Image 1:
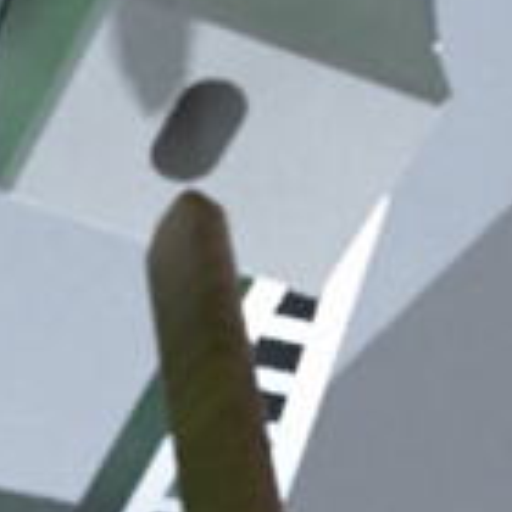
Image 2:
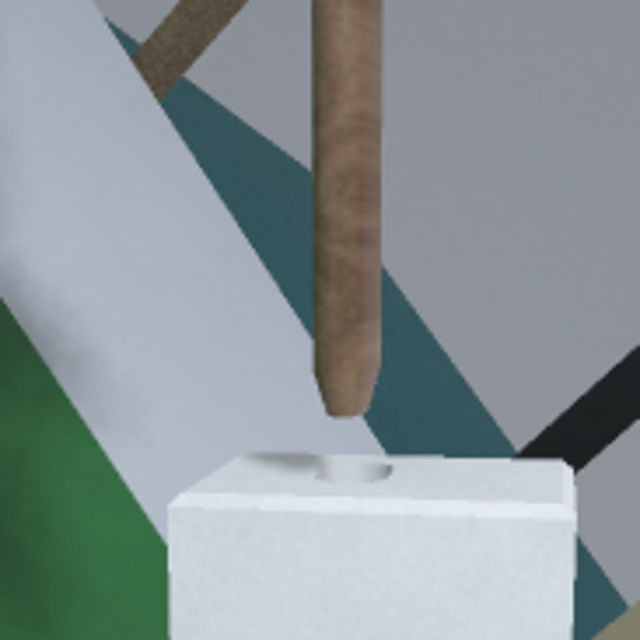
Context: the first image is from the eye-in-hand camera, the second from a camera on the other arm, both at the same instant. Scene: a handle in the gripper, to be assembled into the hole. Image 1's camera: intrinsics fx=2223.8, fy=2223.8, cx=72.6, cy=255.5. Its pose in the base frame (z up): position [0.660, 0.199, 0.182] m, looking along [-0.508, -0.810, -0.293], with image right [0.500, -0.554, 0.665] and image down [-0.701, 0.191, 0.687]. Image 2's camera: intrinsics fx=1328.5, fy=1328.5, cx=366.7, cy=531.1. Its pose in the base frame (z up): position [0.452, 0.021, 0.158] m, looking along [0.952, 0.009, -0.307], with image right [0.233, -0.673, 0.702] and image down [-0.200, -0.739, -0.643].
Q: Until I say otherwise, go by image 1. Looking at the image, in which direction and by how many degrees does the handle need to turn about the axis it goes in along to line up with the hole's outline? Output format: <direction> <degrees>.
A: counterclockwise 7
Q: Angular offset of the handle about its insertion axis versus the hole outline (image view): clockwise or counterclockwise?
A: clockwise
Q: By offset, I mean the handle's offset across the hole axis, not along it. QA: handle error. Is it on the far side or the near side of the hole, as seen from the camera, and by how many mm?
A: Far side, 4.1 mm
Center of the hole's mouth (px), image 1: [198, 131]
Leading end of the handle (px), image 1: [180, 212]
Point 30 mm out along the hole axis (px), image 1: [239, 345]
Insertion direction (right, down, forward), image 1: [-0.06, -0.62, 0.79]
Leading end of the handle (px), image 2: [347, 413]
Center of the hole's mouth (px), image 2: [355, 472]
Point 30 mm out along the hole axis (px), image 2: [356, 139]
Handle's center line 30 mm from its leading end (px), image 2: [347, 59]
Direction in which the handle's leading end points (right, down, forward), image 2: [0.00, 0.98, 0.21]
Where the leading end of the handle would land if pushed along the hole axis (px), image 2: [347, 481]
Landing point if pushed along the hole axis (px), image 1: [174, 173]
